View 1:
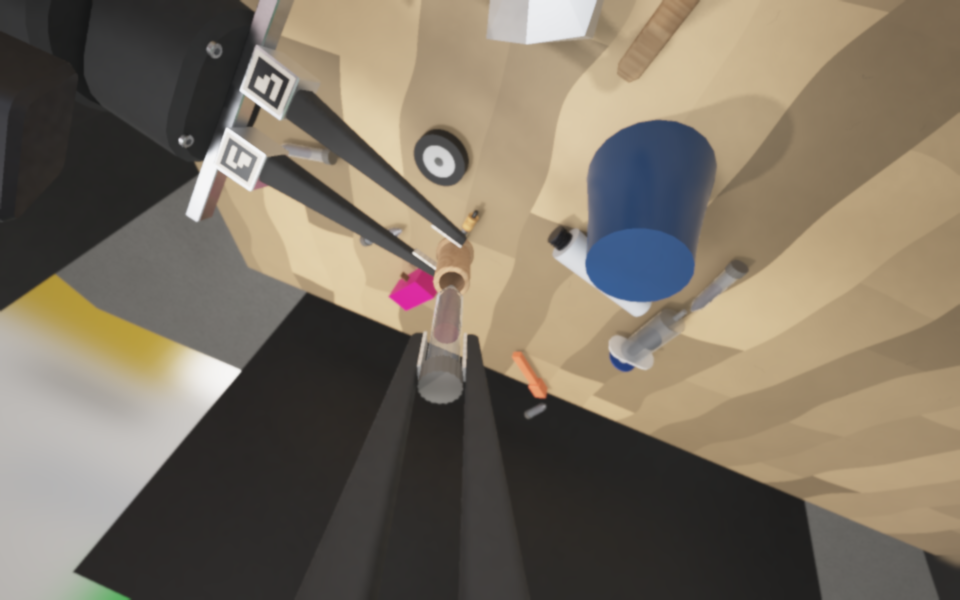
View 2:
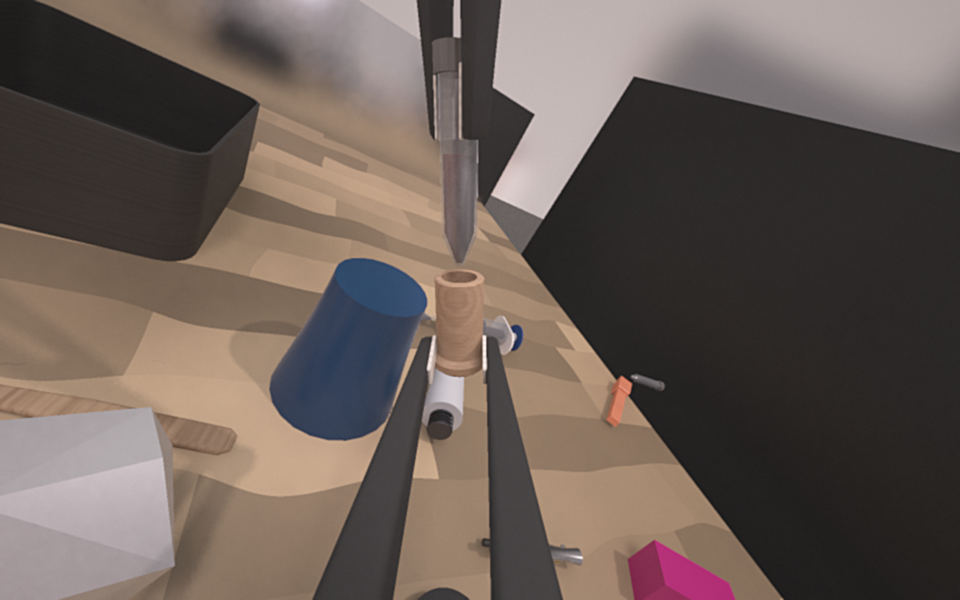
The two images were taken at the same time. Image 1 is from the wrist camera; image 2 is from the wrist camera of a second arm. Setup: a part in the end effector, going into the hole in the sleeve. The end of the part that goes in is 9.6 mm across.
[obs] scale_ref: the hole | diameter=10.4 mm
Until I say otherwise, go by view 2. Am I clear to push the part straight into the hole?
Yes. It's lined up and straight, so push it straight in.
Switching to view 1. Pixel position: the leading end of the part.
[451, 287]
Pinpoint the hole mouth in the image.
[451, 283]
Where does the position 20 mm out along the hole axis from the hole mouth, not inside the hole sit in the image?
[448, 311]
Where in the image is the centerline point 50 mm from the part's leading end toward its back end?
[441, 379]
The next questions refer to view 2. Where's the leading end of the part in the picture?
[459, 264]
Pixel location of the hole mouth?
[459, 276]
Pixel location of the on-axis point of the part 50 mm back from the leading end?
[458, 59]
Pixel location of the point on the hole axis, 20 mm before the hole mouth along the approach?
[459, 206]
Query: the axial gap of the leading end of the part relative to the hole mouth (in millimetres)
4 mm
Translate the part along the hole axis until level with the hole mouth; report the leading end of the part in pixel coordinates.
[459, 276]
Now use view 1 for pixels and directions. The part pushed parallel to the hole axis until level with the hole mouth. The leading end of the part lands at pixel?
[451, 283]
